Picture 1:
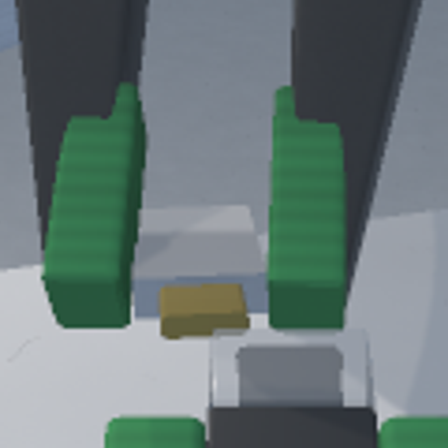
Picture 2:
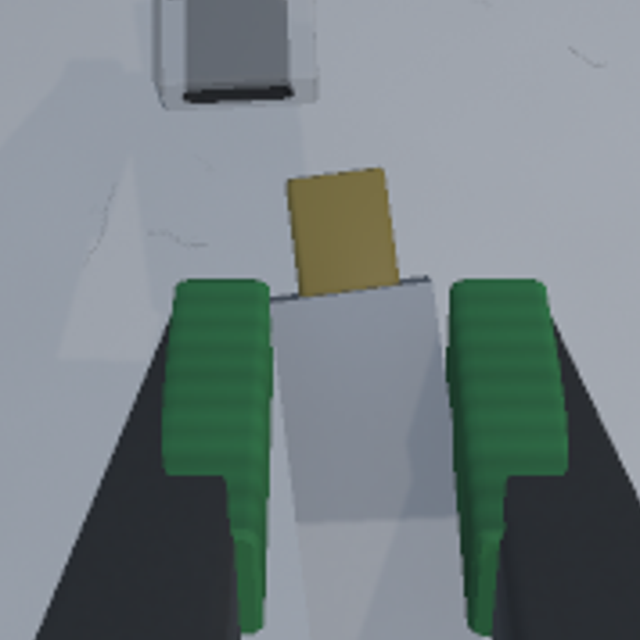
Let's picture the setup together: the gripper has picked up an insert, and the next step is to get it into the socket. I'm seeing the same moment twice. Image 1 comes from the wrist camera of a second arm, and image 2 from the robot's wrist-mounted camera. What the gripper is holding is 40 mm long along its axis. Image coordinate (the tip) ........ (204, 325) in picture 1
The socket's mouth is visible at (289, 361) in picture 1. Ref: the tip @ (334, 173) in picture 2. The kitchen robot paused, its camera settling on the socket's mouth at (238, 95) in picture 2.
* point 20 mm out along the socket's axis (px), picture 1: (286, 240)
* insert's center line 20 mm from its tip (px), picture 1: (197, 268)
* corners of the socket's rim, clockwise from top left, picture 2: (184, 92), (290, 86), (291, 97), (187, 103)
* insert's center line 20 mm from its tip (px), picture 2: (366, 417)
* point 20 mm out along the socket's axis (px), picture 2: (244, 333)
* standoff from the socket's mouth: 7.0 mm
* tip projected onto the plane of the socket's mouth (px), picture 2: (329, 94)
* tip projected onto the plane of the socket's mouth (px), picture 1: (202, 372)
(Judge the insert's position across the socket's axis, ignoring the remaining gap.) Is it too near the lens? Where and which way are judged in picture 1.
No
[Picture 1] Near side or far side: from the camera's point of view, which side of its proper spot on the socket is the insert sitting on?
Far side
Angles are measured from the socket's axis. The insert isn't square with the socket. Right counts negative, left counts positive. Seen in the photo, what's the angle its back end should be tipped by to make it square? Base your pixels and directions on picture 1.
-4°
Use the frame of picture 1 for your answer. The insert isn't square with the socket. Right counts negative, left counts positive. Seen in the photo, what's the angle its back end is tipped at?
4°
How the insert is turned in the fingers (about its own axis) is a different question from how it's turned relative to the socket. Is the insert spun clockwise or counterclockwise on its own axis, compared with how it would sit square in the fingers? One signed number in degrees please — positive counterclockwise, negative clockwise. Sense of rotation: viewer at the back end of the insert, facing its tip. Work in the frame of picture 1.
-2
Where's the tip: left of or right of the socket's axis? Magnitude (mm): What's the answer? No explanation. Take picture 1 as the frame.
7.9 mm left
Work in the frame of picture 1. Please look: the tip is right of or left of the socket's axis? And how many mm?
7.9 mm left
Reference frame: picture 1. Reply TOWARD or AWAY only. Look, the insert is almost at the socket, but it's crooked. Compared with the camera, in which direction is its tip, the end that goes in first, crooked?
TOWARD
